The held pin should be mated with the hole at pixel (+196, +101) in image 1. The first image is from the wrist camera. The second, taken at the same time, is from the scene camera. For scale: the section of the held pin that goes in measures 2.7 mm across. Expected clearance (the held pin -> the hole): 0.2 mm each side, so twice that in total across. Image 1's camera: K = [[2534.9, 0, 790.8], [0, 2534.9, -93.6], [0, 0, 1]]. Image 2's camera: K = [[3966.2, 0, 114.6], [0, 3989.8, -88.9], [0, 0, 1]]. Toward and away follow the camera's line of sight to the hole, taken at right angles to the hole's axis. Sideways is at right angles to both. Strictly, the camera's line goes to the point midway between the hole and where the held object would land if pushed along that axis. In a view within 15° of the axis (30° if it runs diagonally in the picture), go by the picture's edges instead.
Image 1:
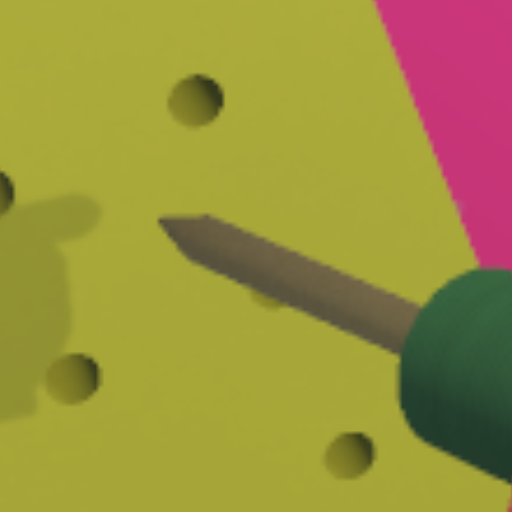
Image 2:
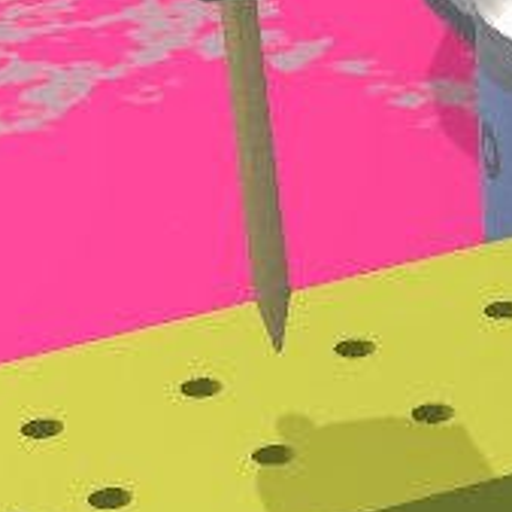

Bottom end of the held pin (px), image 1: [161, 221]
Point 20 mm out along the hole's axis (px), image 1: [268, 221]
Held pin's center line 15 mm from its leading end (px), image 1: [321, 291]
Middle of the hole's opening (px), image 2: [201, 387]
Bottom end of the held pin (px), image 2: [278, 351]
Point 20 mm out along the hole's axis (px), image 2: [182, 129]
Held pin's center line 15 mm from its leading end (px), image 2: [254, 141]
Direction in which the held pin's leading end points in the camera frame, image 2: [0.11, 0.99, -0.07]
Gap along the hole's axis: 3.5 mm
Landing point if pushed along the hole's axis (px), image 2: [281, 397]
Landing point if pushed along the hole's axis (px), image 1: [150, 199]

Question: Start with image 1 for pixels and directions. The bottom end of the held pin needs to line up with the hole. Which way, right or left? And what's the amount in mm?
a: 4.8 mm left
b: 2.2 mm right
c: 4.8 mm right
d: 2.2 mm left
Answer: c

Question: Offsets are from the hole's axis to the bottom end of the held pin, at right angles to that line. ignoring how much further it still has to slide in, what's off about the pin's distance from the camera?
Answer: it's too far

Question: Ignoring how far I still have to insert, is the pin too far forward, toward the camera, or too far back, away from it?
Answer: It's too far back.

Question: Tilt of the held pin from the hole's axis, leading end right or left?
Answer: Left

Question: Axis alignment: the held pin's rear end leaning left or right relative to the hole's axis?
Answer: Right

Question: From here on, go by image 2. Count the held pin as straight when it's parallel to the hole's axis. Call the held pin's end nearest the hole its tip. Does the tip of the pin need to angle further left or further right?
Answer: Further left

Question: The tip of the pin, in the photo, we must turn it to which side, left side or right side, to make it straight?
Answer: left
